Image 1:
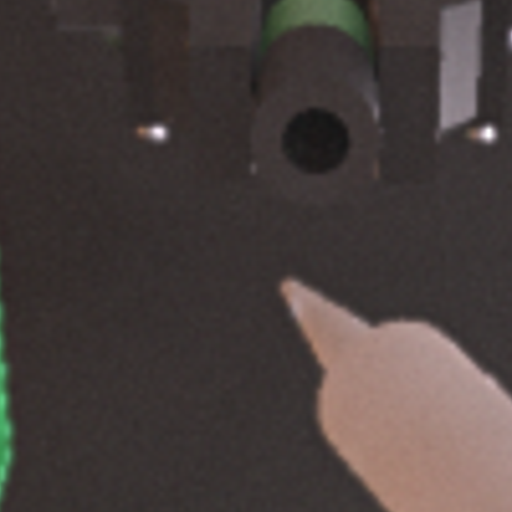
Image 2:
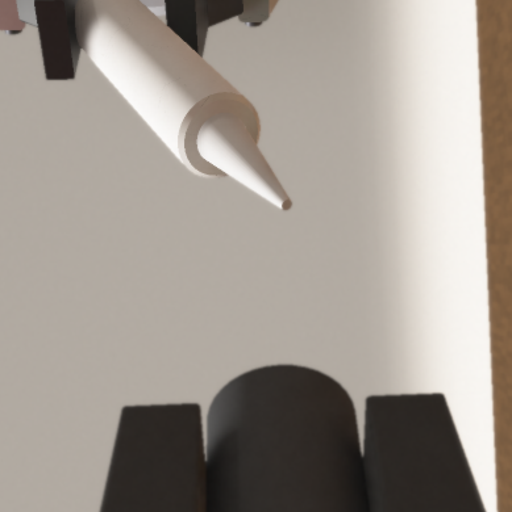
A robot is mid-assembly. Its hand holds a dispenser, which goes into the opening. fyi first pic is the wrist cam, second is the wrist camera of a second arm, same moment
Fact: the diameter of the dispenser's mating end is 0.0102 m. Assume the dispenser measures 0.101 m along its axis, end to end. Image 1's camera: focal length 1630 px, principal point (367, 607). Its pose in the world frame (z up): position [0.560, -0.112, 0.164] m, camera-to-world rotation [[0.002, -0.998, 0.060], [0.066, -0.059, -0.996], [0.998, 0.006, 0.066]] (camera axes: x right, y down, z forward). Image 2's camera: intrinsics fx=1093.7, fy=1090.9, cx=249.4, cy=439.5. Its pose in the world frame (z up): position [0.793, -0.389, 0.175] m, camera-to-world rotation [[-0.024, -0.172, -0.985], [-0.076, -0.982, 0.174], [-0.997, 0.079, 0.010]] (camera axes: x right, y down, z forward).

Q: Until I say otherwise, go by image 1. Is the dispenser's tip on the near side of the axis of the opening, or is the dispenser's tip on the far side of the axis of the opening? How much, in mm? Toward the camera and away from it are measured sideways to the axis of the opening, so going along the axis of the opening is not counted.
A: 0.0 mm
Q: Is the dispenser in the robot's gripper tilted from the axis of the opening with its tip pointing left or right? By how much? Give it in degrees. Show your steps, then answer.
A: Tip at (289, 286)
50 mm back along its center line: (468, 475)
If it were straight, that would be at (282, 483)
The difference has a component of 187.4 px right
At about 9.74 px/mm, that's 187.4 / 9.74 = 19.2 mm
Its tail end leans asin(19.2 / 50) = 23° that way, so its tip points left
=> 23 degrees left
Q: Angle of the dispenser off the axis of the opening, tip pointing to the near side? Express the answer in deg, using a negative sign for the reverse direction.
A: 1
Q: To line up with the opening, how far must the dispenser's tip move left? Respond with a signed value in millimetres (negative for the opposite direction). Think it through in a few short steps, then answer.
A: Tip at (289, 286), opening at (315, 141)
Gap along the axis ≈ 56.9 mm
Pushed straight in, it lands at (293, 141)
Its miss has a component of 21.9 px left
Scale that way ≈ 6.44 px/mm
Offset = 21.9 / 6.44 = 3.4 mm
=> -3.4
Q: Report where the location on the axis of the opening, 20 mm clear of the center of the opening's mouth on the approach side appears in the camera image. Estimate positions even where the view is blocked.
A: (315, 186)
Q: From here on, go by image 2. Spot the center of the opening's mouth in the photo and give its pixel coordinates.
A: (281, 422)
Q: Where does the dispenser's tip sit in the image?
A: (286, 205)
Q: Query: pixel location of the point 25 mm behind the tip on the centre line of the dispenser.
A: (230, 147)
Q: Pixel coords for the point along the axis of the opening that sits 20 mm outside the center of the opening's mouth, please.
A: (275, 334)
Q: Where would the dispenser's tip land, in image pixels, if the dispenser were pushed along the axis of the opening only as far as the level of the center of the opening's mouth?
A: (306, 421)
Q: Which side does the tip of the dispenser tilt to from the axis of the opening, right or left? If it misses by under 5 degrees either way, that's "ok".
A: Right
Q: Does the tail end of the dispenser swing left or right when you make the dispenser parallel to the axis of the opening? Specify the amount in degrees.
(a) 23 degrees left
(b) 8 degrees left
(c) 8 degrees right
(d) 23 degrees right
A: d
